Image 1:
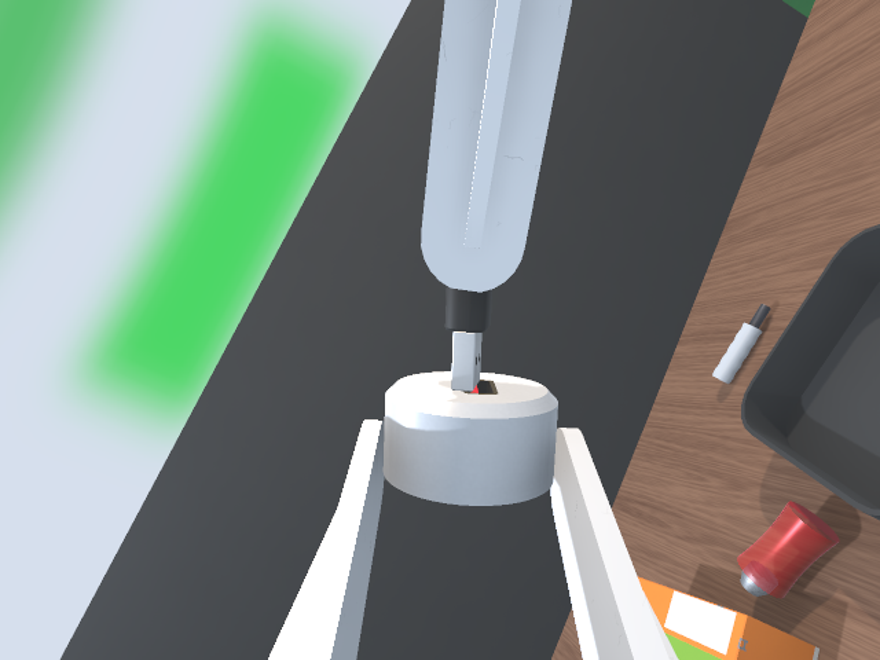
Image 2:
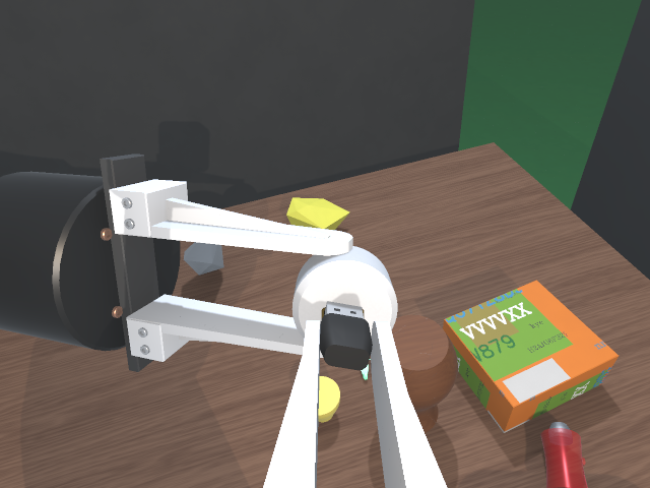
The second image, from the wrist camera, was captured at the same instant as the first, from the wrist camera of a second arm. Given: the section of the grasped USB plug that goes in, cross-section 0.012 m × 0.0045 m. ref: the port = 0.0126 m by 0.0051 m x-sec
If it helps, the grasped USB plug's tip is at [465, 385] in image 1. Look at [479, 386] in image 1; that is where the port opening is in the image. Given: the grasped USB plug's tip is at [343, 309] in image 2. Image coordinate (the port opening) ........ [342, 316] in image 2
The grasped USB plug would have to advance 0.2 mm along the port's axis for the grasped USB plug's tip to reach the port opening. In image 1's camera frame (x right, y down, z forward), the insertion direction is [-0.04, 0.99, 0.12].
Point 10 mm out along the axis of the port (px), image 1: [481, 339]
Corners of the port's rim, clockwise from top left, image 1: [466, 380], [489, 381], [493, 393], [467, 392]
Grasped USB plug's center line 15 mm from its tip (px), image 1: [469, 314]
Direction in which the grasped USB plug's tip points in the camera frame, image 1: [-0.04, 0.99, 0.12]
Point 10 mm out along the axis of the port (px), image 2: [343, 331]
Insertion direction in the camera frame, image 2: [0.01, -0.30, 0.95]
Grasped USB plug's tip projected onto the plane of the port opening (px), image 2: [343, 309]
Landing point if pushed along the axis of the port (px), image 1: [465, 385]

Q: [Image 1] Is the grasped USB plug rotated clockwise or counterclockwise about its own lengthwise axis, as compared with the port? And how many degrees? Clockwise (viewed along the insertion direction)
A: Clockwise, 10°

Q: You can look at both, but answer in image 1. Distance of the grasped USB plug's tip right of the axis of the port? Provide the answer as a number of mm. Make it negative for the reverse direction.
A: -2.8

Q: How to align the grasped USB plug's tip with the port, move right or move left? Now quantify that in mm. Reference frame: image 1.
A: Right, 2.8 mm

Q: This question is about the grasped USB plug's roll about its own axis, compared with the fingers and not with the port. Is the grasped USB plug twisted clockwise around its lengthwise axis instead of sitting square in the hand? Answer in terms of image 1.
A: Yes

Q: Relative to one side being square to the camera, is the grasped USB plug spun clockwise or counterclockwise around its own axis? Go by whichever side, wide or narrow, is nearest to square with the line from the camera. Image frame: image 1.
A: Clockwise
